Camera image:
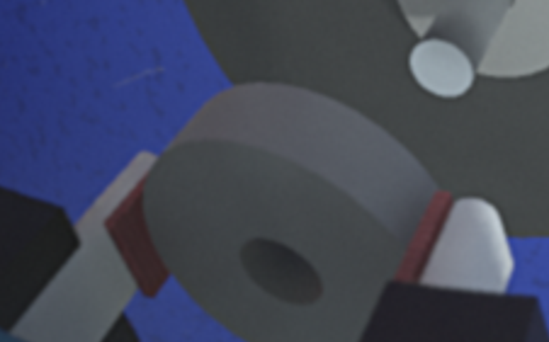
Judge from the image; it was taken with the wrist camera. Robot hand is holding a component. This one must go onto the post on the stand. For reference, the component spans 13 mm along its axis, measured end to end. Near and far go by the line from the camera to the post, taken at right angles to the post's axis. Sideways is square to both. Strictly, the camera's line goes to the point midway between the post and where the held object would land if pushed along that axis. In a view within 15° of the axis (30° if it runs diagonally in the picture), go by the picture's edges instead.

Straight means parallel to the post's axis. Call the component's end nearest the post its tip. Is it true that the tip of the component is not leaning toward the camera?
Yes
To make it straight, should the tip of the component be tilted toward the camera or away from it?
The tip should be tilted 2° toward the camera.
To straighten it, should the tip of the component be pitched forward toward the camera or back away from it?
The tip should be pitched forward toward the camera.
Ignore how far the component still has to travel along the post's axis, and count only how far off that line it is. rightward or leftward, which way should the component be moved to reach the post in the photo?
rightward
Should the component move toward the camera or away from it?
toward
